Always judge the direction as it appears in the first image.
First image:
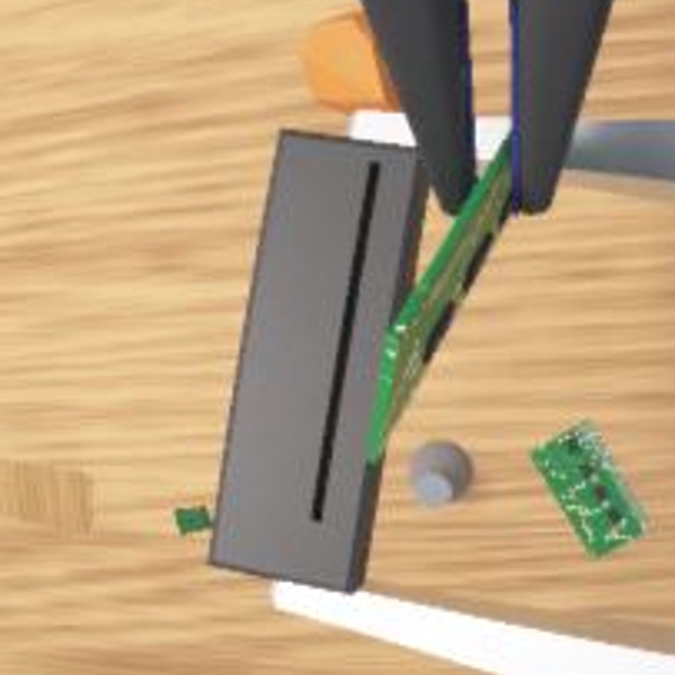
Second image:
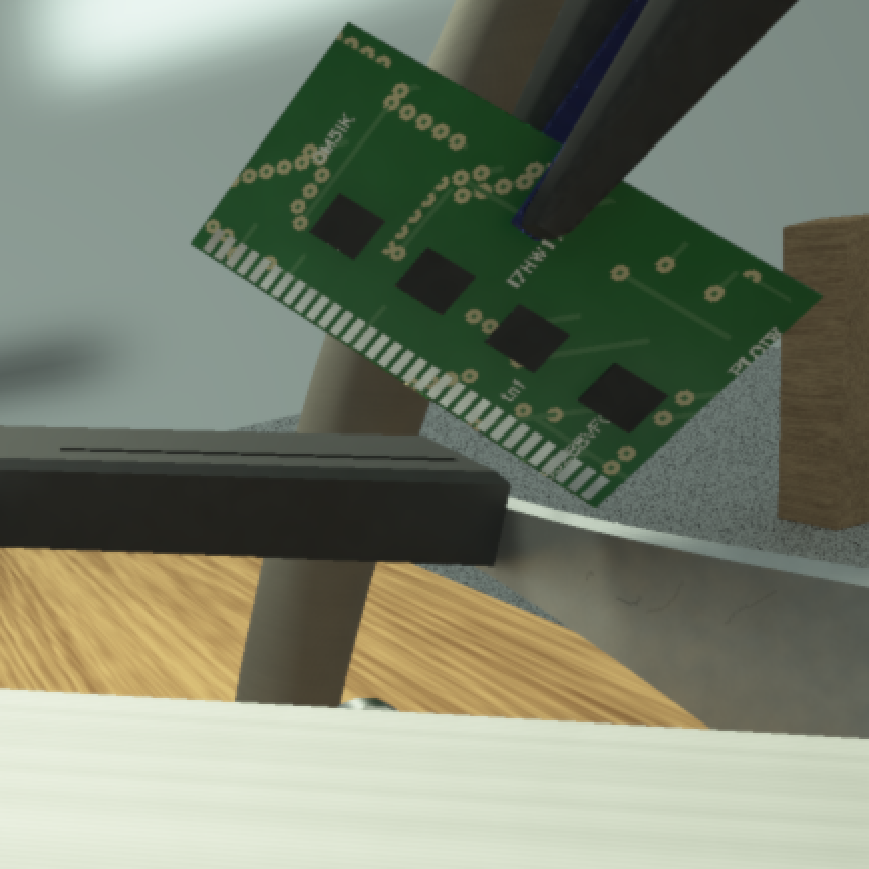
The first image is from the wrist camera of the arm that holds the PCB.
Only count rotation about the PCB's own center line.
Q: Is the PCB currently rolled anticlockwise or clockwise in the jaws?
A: Clockwise
